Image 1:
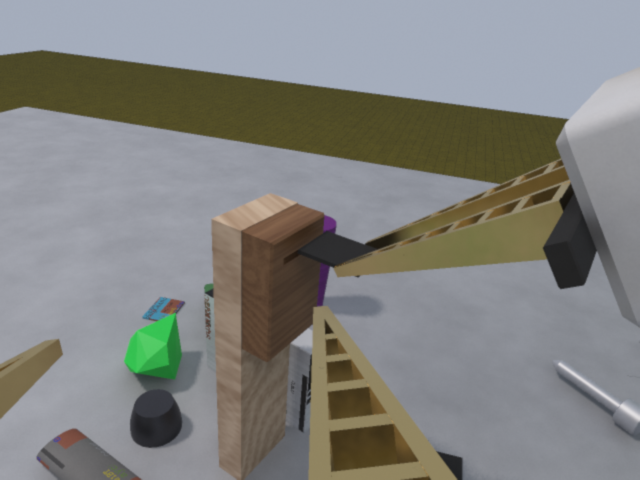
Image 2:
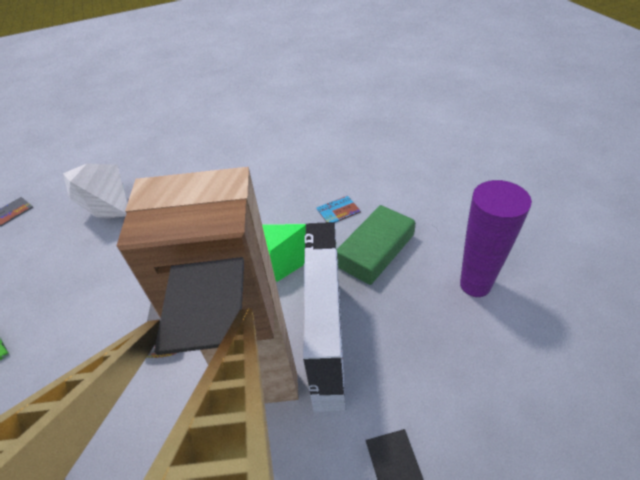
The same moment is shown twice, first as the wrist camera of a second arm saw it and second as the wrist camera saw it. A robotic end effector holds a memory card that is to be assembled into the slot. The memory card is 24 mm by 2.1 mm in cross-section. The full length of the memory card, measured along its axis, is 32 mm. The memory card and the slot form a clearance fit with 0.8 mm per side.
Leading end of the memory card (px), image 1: (312, 241)
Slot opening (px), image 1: (300, 251)
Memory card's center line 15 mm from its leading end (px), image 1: (339, 251)
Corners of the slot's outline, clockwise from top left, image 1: (283, 258), (315, 238), (315, 245), (283, 265)
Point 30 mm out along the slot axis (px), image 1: (355, 273)
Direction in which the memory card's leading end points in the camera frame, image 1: [-0.83, -0.31, 0.46]
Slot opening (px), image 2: (192, 266)
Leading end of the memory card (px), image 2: (207, 262)
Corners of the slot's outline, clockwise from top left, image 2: (153, 267), (228, 258), (230, 265), (157, 273)
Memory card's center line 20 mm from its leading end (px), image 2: (201, 313)
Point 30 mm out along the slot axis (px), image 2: (180, 344)
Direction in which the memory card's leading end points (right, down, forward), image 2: [-0.08, -0.72, 0.69]
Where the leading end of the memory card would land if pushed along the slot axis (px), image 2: (208, 257)
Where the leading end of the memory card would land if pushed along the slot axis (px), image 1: (308, 240)

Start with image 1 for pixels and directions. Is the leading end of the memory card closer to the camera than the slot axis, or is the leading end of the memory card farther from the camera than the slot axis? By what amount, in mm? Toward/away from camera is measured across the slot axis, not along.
3.5 mm farther

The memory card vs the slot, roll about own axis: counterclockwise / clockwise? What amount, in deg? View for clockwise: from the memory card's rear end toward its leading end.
1.4° counterclockwise

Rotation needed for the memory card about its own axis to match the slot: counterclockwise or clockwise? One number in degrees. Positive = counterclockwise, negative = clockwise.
-1.4

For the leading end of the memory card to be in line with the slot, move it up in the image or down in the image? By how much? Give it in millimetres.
6.4 mm down

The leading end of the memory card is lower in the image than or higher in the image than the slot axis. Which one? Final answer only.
Higher

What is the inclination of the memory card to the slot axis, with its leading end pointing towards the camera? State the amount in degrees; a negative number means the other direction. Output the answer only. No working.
0.0

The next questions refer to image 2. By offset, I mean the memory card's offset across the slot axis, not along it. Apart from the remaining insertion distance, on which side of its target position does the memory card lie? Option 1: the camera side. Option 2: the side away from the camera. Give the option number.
1
